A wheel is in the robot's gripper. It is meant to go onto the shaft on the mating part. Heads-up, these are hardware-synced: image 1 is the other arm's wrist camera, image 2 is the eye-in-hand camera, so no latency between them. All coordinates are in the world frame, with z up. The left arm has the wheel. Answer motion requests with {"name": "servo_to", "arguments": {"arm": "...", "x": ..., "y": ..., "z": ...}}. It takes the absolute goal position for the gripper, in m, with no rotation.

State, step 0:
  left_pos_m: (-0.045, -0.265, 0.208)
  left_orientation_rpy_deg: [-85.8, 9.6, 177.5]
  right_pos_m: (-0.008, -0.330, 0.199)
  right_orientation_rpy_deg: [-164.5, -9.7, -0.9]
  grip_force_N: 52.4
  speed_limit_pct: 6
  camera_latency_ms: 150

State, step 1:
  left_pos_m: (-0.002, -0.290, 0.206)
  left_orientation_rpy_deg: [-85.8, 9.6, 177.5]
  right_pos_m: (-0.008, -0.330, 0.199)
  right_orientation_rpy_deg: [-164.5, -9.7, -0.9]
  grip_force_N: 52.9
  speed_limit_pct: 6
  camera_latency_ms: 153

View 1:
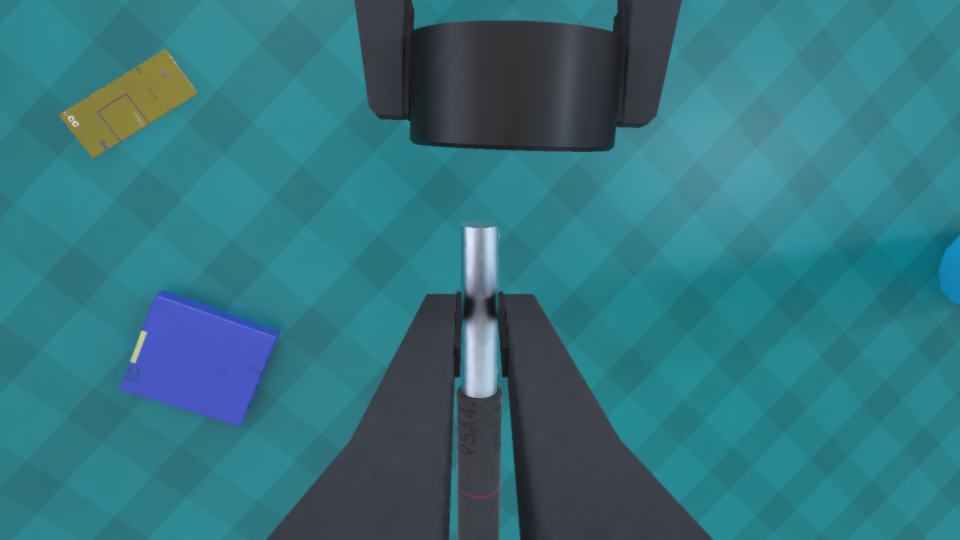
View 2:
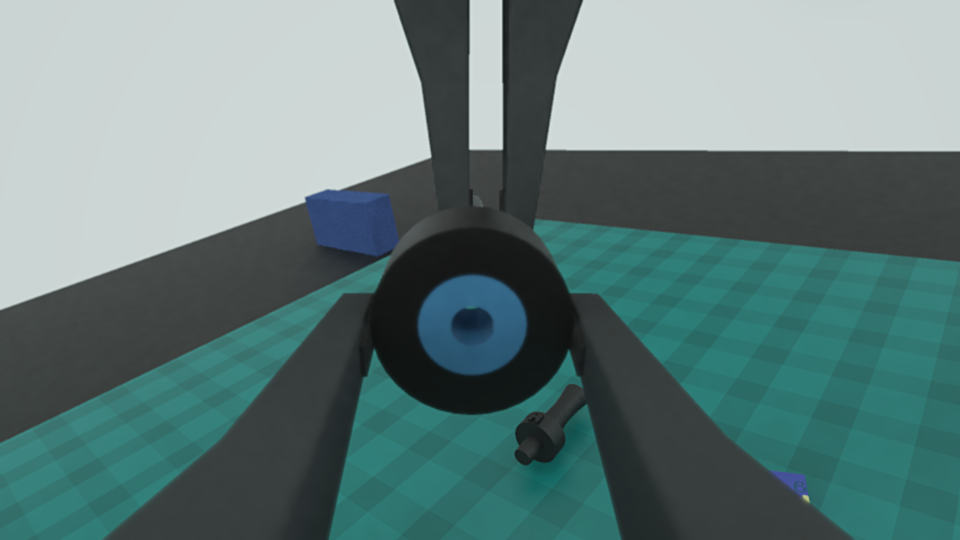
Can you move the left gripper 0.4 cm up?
{"name": "servo_to", "arguments": {"arm": "left", "x": -0.002, "y": -0.290, "z": 0.210}}

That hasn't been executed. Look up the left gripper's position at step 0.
(-0.045, -0.265, 0.208)

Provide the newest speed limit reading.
6%
